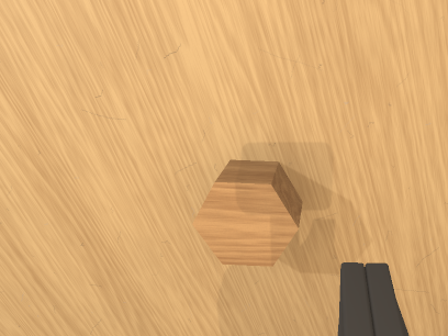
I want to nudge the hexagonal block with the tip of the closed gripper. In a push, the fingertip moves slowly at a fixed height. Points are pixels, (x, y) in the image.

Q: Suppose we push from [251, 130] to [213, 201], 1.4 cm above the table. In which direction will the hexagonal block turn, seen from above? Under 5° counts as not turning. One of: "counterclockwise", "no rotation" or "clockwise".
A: counterclockwise
